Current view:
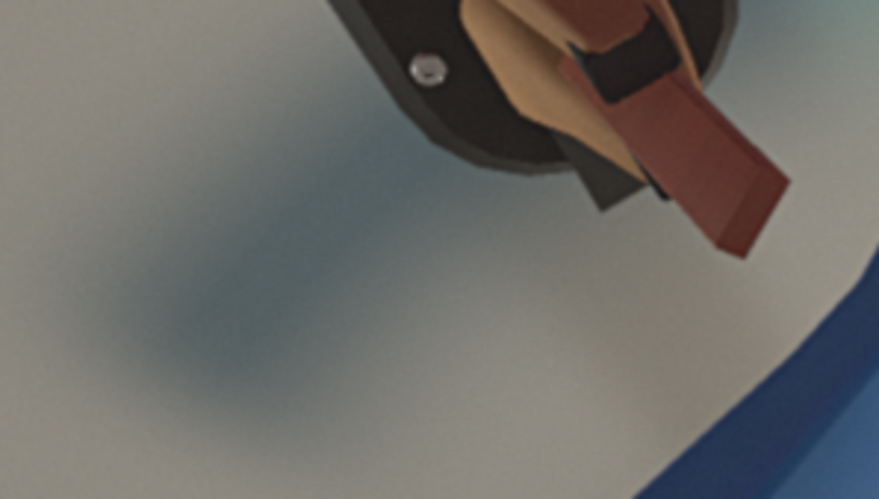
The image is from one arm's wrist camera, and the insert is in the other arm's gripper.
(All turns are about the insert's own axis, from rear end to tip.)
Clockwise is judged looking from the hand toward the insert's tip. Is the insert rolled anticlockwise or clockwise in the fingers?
clockwise
